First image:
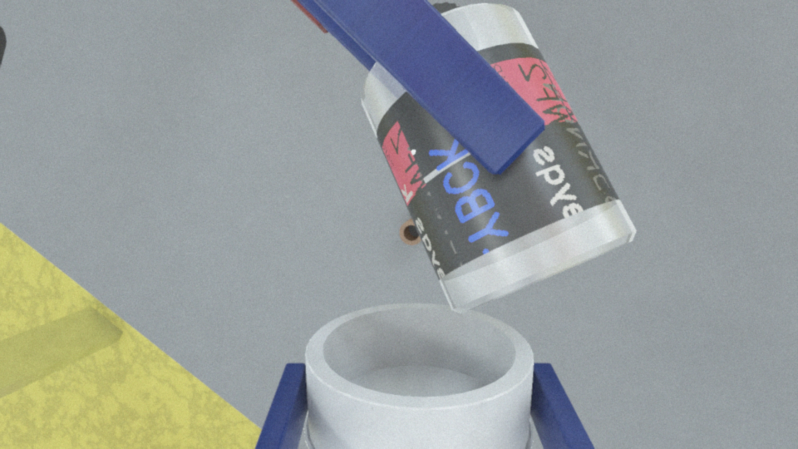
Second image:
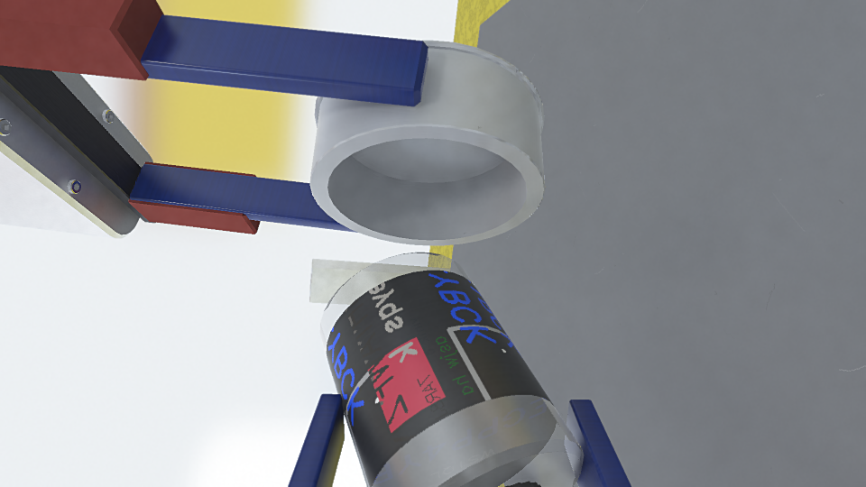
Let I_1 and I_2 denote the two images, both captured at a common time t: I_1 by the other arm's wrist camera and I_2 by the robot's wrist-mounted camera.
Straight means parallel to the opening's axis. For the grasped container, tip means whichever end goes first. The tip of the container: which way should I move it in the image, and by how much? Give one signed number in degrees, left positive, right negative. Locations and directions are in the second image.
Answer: -22°
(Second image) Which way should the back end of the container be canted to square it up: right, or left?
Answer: It should be canted left.
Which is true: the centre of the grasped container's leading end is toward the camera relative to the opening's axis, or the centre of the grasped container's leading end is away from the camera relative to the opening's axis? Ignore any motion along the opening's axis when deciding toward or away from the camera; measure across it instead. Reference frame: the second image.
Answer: away
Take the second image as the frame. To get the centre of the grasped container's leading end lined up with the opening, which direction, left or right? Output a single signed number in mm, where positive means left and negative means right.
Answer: -9
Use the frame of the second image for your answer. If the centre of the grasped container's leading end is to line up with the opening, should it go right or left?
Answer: right
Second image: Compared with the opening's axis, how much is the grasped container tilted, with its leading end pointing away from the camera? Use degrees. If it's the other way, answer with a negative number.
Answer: 26
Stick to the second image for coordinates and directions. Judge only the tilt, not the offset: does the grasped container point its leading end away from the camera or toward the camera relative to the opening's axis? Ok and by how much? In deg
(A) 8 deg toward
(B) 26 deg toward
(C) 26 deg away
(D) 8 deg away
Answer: C
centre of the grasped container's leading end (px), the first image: [542, 278]
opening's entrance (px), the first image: [418, 343]
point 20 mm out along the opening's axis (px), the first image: [418, 285]
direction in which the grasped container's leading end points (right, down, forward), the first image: [0.39, 0.90, -0.20]
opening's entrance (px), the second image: [427, 198]
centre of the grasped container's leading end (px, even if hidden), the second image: [396, 310]
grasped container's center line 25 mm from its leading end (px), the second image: [422, 363]
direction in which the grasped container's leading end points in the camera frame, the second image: [-0.37, -0.61, 0.70]
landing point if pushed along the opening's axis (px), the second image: [400, 245]
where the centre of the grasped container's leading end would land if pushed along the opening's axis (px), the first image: [537, 359]
